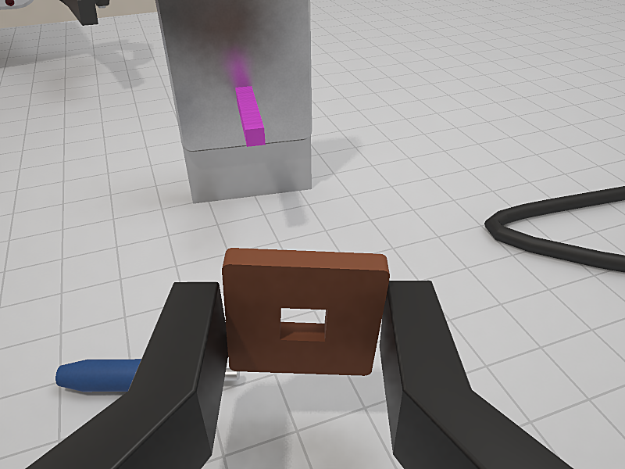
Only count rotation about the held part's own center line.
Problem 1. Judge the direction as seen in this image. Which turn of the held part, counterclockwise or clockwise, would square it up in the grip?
Counterclockwise

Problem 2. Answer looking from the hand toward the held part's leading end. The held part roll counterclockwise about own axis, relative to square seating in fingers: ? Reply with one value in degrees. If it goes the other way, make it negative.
-3.6

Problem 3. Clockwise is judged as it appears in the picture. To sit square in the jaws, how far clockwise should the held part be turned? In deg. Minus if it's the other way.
-3.6

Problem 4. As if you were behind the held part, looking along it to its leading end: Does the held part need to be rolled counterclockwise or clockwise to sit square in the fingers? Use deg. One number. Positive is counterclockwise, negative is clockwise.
3.6
